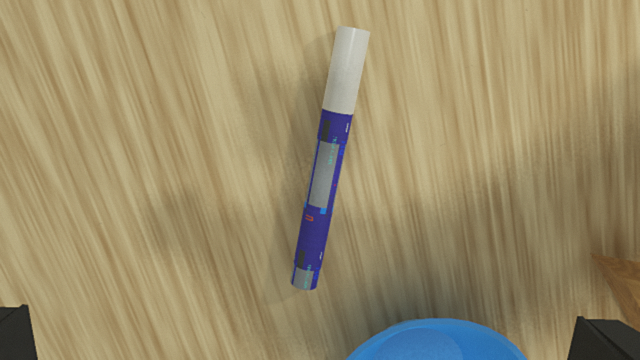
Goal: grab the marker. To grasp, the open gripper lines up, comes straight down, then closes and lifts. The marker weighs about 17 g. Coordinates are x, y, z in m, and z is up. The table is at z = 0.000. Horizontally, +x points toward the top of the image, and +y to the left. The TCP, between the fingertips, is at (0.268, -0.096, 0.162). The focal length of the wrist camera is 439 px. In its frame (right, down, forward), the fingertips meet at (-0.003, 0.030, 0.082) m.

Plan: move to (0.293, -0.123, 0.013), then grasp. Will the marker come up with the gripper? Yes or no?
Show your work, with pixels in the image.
Open fingertips: (265, 102) and (465, 108)
Their height above the table: 0.013 m
Way in: clear.
The fingers overlap it by 0.003 m from their tips.
They meet a corner or a slope.
That's too steep for friction to hold.
Answer: No
